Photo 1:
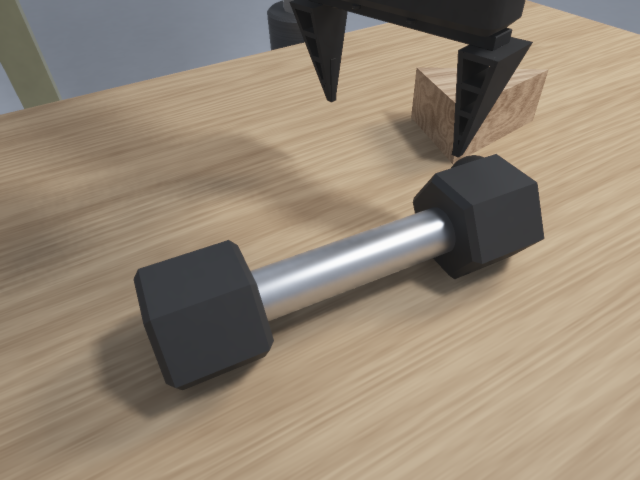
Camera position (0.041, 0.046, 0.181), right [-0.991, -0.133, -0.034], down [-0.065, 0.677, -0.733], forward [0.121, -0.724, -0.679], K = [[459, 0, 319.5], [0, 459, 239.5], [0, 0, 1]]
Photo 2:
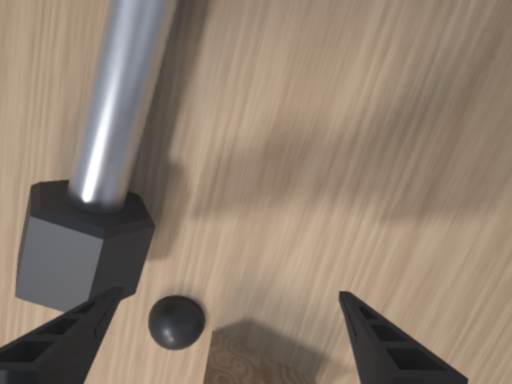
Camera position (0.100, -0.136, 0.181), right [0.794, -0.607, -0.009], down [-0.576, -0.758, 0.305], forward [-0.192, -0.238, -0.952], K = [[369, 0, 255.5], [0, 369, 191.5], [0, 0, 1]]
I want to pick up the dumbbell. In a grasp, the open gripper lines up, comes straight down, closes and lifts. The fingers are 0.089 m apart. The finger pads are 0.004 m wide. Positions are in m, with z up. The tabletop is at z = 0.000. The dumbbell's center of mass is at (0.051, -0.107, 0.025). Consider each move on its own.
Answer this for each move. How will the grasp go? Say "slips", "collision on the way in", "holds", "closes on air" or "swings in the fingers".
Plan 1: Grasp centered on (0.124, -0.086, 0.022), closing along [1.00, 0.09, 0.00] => collision on the way in
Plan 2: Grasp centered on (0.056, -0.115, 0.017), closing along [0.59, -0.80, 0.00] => holds
